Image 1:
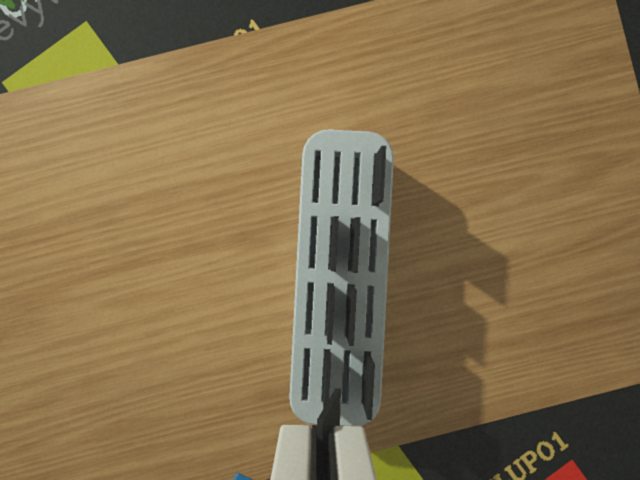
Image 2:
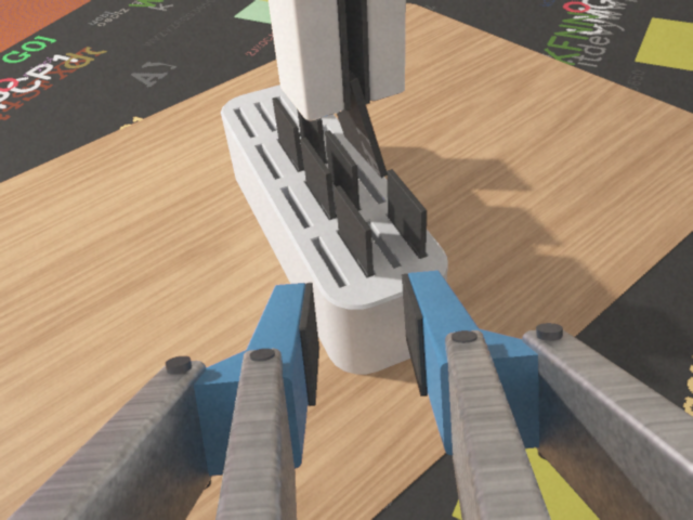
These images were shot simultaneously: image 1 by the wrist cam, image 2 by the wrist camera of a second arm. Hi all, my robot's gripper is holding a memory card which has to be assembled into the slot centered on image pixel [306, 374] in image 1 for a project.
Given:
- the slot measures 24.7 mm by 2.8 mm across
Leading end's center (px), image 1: [337, 420]
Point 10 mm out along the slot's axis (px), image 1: [305, 381]
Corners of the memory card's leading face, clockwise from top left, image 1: [335, 387], [341, 388], [339, 452], [334, 451]
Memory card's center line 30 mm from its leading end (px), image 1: [320, 456]
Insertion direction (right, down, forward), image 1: [-0.01, 0.00, 1.00]
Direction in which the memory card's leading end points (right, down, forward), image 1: [0.22, 0.03, 0.98]
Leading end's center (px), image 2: [365, 155]
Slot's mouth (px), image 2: [329, 261]
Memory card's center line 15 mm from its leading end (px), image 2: [351, 113]
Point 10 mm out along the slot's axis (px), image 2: [326, 238]
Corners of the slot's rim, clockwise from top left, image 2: [311, 239], [319, 236], [348, 284], [340, 287]
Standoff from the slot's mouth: 40.1 mm
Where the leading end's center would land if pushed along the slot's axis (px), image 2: [370, 256]
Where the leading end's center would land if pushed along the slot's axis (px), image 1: [333, 385]
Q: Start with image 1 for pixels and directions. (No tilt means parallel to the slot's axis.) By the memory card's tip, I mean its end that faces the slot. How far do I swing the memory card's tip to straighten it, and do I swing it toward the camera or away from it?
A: 2°, toward the camera
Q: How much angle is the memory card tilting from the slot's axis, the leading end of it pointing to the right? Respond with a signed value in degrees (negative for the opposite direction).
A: 13
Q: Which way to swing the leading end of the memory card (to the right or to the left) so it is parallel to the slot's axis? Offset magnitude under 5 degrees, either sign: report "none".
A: Left
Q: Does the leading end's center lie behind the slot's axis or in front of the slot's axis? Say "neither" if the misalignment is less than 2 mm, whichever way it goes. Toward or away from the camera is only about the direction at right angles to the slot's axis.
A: Behind
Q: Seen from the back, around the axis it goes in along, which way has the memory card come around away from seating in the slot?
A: Counterclockwise
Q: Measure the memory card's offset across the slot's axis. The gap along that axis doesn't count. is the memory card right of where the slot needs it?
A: yes
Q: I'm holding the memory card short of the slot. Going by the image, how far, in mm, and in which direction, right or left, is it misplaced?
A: 12.7 mm, right
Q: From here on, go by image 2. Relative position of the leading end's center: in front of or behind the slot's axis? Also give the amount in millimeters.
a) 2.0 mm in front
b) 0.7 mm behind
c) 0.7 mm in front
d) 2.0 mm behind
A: b
